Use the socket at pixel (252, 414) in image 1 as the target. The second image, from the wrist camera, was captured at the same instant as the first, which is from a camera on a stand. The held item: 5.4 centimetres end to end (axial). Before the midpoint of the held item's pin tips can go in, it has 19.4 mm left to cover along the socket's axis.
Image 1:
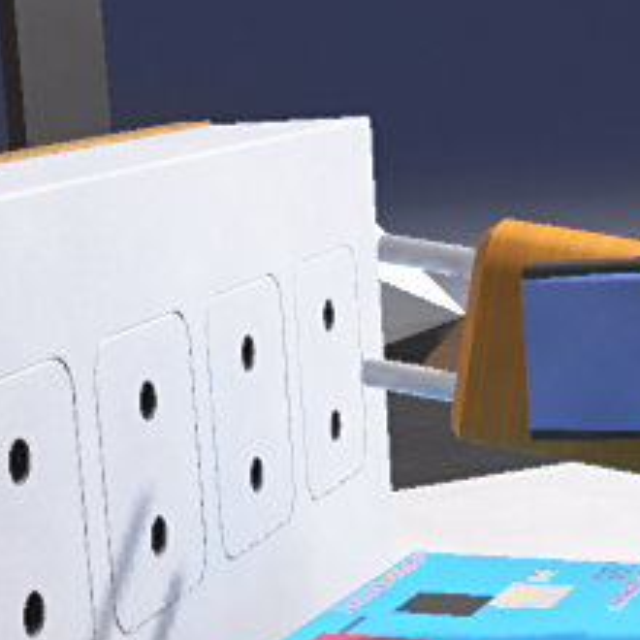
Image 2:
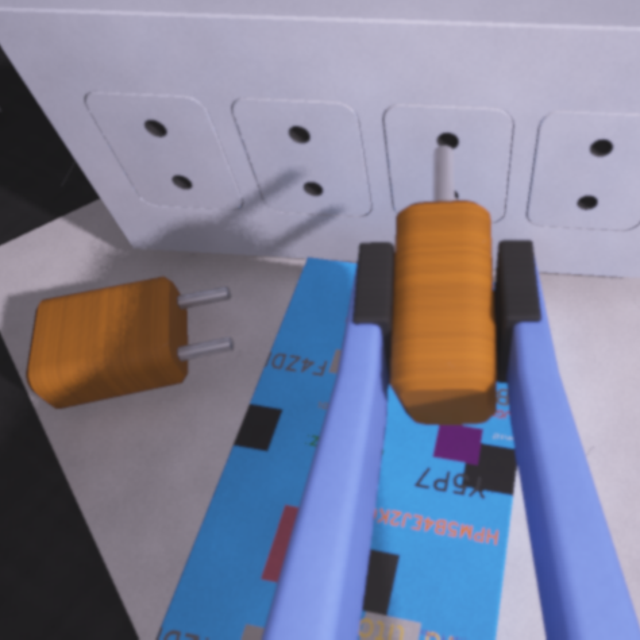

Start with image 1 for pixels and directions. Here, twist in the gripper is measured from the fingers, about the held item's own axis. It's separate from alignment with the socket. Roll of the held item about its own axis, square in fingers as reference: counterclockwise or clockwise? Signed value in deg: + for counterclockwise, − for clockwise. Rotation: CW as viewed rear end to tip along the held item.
4
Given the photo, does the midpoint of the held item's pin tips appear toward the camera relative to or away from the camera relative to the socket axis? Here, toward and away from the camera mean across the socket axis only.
Toward
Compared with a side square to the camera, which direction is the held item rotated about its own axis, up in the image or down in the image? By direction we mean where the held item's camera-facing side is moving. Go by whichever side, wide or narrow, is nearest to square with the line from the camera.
Down
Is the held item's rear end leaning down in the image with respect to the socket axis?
Yes
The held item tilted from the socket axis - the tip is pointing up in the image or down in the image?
Up
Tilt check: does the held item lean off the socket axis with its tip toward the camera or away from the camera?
Toward
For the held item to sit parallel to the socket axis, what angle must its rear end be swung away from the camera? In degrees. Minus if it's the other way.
-7
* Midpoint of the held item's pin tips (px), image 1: (370, 309)
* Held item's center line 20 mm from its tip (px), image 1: (501, 333)
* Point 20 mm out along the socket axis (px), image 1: (376, 414)
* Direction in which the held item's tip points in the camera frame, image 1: [-0.95, -0.19, 0.24]
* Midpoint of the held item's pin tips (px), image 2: (446, 176)
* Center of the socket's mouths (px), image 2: (448, 169)
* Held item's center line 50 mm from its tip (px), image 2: (447, 391)
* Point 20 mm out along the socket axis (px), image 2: (441, 225)
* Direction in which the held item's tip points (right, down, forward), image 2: [0.00, -0.92, 0.38]
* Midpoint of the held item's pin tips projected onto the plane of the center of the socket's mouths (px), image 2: (453, 121)
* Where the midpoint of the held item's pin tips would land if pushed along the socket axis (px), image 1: (248, 311)
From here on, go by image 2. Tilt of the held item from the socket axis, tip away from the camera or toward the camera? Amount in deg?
Toward, 11°
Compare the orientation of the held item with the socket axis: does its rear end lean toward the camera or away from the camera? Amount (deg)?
Away, 11°
